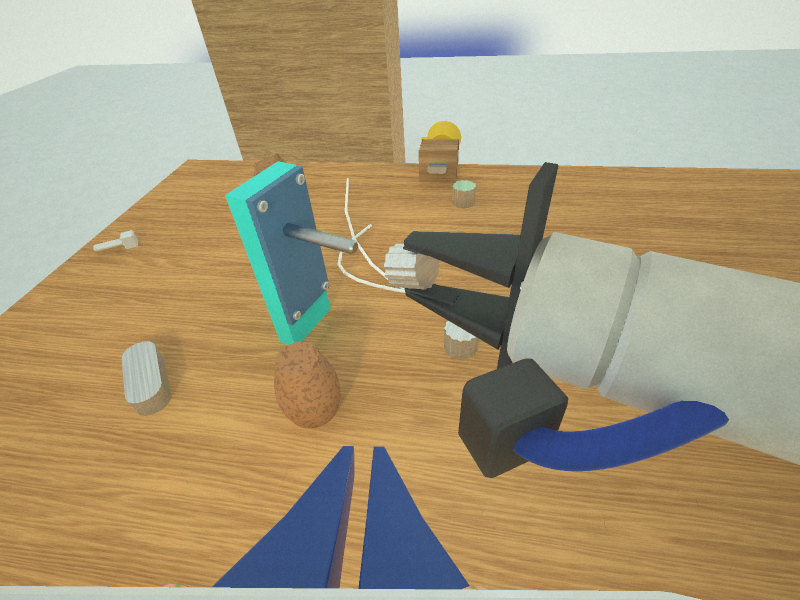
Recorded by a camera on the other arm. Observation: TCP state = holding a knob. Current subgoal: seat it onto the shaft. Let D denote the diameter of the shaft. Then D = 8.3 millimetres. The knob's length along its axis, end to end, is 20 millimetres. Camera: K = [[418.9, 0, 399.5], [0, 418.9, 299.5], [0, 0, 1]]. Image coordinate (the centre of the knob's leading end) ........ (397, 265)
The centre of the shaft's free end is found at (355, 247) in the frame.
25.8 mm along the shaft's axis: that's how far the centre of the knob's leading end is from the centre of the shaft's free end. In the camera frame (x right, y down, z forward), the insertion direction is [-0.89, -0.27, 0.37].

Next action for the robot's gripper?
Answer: Tilt the knob's back end 11° down in the image and 14° away from the camera, pivoting on its leading end. Move the knob 3.4 mm up in the image and 5.0 mm toward the camera. Then guide it straight on.
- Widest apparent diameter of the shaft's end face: 11 px
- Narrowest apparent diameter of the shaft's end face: 5 px
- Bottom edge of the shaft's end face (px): (353, 252)
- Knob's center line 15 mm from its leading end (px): (419, 266)
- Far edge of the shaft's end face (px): (357, 248)
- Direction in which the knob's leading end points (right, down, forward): [-0.80, -0.08, 0.59]
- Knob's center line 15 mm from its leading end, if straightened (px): (421, 272)
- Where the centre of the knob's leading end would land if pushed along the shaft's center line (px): (357, 254)
